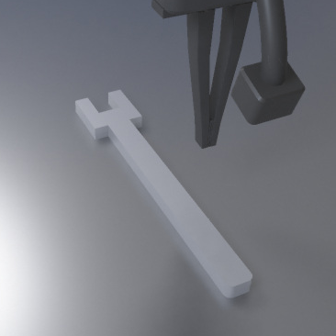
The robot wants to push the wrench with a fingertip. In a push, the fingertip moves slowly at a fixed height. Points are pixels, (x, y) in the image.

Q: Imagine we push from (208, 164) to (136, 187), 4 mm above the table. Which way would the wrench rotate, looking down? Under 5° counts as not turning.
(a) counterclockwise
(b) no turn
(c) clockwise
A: c
